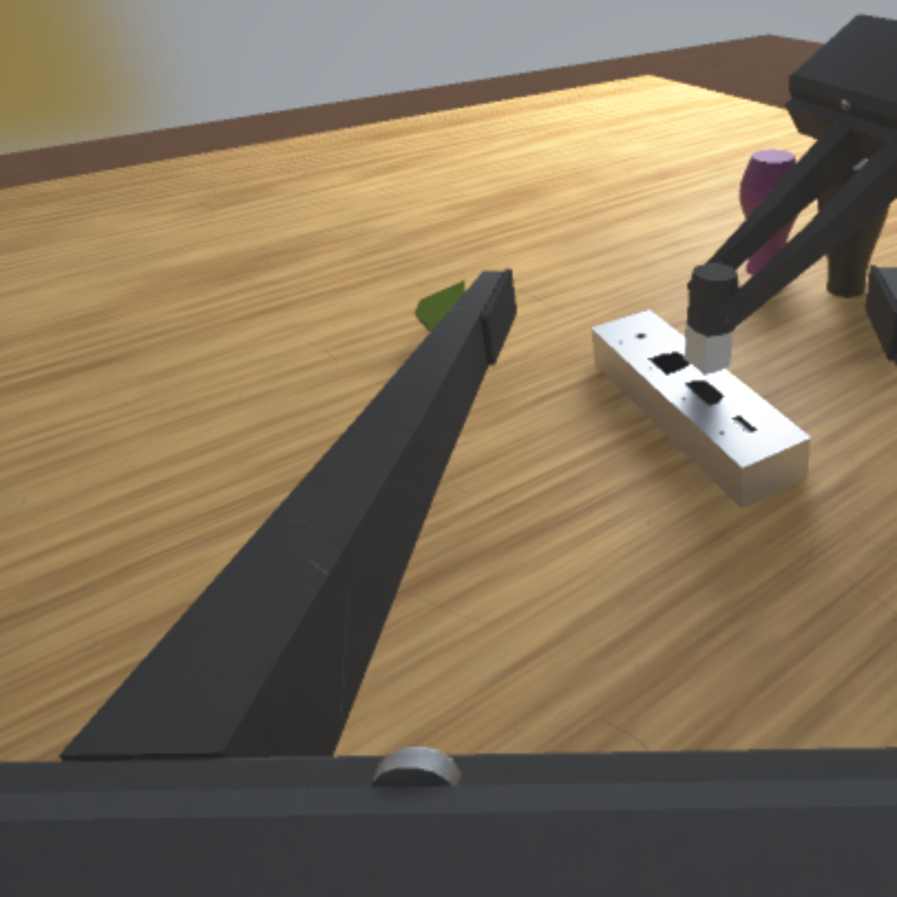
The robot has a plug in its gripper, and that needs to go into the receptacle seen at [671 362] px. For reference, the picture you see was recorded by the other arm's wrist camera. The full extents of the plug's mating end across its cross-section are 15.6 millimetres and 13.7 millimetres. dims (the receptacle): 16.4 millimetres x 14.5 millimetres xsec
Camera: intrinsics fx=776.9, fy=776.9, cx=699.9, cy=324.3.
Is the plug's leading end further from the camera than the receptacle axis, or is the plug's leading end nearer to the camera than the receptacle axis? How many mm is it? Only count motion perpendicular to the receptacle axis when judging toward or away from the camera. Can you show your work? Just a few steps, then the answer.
Bottom at [708, 363], receptacle at [671, 362]
Gap along the axis ≈ 6.5 mm
Pushed straight in, it lands at [708, 377]
Its miss has a component of 16.2 px nearer to the camera
Scale that way ≈ 1.31 px/mm
Offset = 16.2 / 1.31 = 12.4 mm
Answer: Nearer, 12.4 mm
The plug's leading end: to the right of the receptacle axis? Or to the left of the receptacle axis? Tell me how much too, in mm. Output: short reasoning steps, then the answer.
Bottom at [708, 363], receptacle at [671, 362]
Gap along the axis ≈ 6.5 mm
Pushed straight in, it lands at [708, 377]
Its miss has a component of 36.6 px to the right
Scale that way ≈ 2.43 px/mm
Offset = 36.6 / 2.43 = 15.1 mm
Answer: Right, 15.1 mm
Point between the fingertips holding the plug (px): [708, 306]
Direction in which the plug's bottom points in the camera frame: [-0.06, 0.89, 0.45]
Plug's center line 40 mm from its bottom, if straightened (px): [707, 273]
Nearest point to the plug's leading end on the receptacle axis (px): [670, 348]
